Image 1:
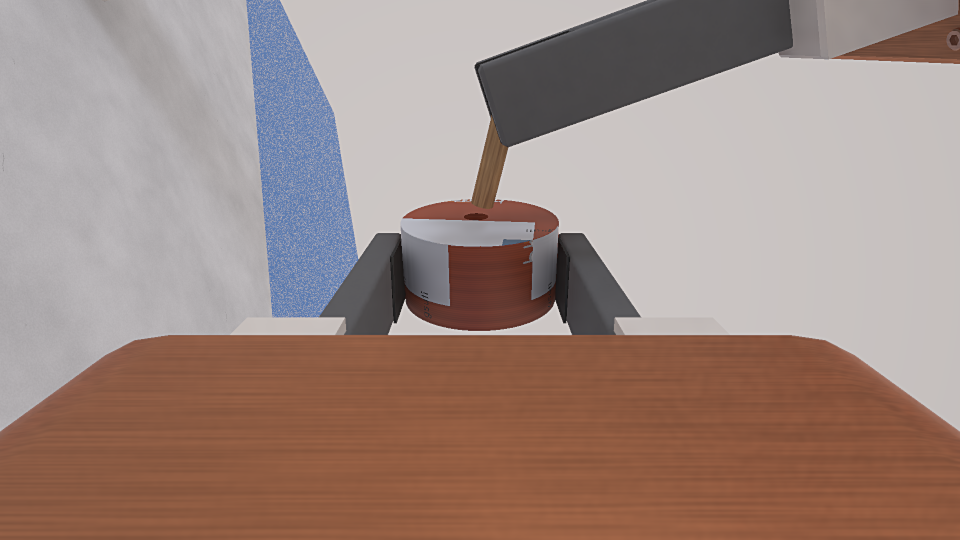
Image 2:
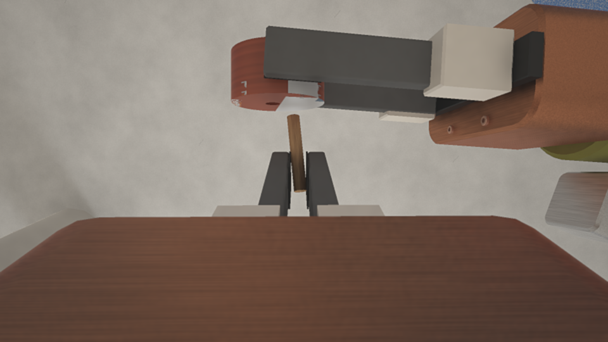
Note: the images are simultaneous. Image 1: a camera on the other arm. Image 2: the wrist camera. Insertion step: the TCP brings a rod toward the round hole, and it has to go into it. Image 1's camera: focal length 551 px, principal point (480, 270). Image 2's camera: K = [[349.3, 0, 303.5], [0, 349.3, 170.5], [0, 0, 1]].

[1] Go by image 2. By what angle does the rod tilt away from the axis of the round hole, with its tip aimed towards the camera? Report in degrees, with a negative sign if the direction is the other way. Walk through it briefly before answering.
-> If it were straight, the rod would be seen about 81° from end-on
It's seen about 68° from end-on
Its tail end leans 81 - 68 = 13° closer to the camera, so its tip points farther from the camera
Answer: -13

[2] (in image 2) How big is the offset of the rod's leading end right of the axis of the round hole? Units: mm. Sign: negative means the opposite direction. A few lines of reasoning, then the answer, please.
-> Tip at (293, 116), round hole at (272, 103)
Gap along the axis ≈ 6.9 mm
Pushed straight in, it lands at (293, 103)
Its miss has a component of 20.4 px right
Scale that way ≈ 1.93 px/mm
Offset = 20.4 / 1.93 = 10.6 mm
Answer: 10.6

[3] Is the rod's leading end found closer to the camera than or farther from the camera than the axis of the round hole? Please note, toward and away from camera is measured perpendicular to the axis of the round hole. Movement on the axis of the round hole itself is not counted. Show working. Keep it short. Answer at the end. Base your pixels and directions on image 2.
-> Image 2: tip at (293, 116), round hole at (272, 103)
Image 1: tip at (482, 204), round hole at (476, 216)
Let g be the gap along the axis, d the offset away from image 2's camera, and s the offset to the right in image 2
s ≈ 10.6 mm
In image 2 it looks 6.4 mm out along the axis: 0.98 g + 0.19 d - 0.01 s = 6.4
In image 1 it looks 1.8 mm across the axis (right is positive): -1.0 d + 0.01 s = 1.8
Solving: g = 7.0 mm, d = -1.7 mm
Answer: Closer
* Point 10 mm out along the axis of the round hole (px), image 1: (475, 184)
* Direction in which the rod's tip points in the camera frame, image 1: [-0.23, 0.87, 0.44]
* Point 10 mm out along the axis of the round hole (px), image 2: (272, 122)
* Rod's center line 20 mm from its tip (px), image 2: (296, 153)
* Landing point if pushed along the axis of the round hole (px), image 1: (482, 227)

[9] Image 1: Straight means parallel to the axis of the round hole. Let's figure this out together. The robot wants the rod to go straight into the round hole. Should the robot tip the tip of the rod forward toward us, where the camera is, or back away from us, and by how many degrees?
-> Forward toward us, 5 degrees.

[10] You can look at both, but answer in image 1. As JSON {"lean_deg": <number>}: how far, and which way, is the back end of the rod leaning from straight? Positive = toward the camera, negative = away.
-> {"lean_deg": 5}
